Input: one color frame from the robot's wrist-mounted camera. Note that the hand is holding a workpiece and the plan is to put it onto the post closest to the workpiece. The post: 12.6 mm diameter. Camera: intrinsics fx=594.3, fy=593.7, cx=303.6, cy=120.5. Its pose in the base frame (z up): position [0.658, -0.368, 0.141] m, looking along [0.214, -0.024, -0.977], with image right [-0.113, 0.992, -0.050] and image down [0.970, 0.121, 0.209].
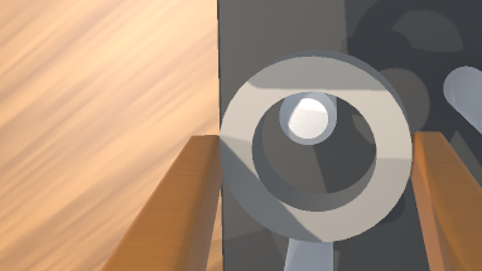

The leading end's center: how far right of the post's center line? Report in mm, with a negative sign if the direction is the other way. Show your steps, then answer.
Leading end at (319, 139), post at (307, 118)
Gap along the axis ≈ 9.0 mm
Pushed straight on, it lands at (320, 129)
Its miss has a component of 12.7 px right
Scale that way ≈ 4.63 px/mm
Offset = 12.7 / 4.63 = 2.7 mm
Final answer: 2.7
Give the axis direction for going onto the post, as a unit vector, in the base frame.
[0.00, 0.00, -1.00]
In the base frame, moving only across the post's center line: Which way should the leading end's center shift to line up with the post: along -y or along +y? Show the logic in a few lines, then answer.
Move right ≈ -2.7 mm, along [-0.11, 0.99, 0.00]
Move down in the image ≈ -2.3 mm, along [0.99, 0.11, 0.00]
y: -2.7 × 0.99 + -2.3 × 0.11 = -2.9 mm
Final answer: -y
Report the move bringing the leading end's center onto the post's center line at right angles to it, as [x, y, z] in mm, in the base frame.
[-2.0, -3.0, 0.0]
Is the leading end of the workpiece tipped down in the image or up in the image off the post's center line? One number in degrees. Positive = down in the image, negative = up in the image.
-2
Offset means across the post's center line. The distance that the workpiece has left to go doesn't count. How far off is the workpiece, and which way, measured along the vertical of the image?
2.3 mm toward the bottom
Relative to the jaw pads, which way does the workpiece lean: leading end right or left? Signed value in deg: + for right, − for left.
7
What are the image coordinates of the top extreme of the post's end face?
(307, 98)
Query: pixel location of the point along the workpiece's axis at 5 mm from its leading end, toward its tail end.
(316, 146)
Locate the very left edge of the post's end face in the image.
(287, 118)
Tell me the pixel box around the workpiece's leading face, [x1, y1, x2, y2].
[232, 50, 410, 222]
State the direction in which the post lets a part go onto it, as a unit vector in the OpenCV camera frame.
[0.05, -0.21, 0.98]
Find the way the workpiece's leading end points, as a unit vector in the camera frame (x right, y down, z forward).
[0.14, -0.25, 0.96]
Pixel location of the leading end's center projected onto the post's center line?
(305, 127)
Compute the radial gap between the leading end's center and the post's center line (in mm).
3.6 mm
